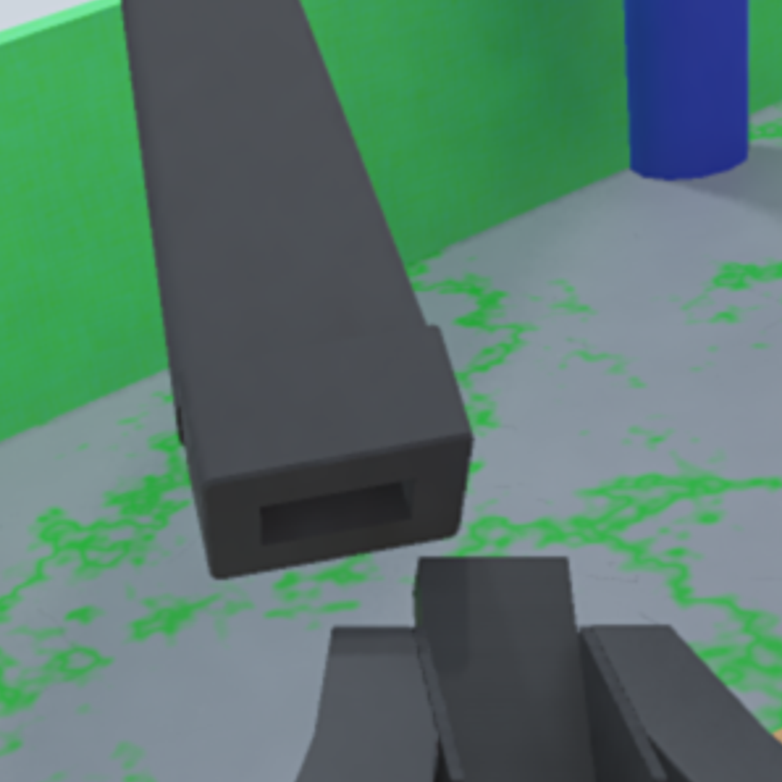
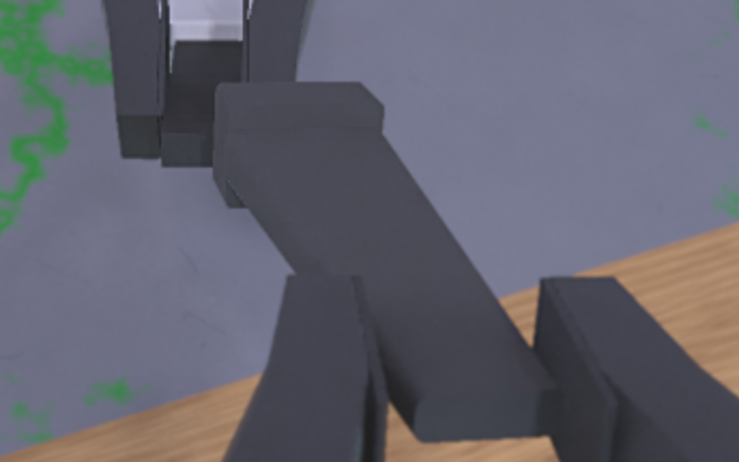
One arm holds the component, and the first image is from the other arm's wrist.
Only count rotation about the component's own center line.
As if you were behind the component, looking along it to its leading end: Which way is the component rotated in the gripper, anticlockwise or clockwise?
Clockwise
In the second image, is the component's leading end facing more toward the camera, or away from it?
Away
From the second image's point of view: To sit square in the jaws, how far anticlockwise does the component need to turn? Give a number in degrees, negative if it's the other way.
2
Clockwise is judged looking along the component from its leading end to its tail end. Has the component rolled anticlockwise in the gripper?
Yes
